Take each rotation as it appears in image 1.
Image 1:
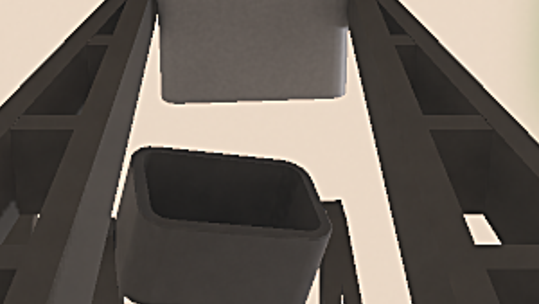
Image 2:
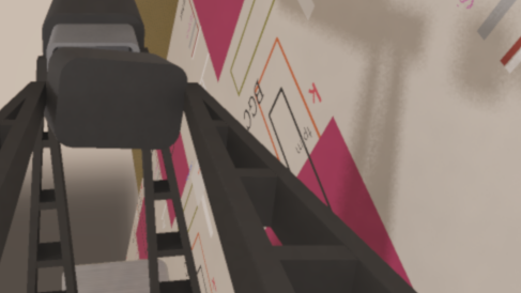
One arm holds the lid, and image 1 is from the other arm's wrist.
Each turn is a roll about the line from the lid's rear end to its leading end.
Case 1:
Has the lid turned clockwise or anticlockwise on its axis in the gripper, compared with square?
anticlockwise
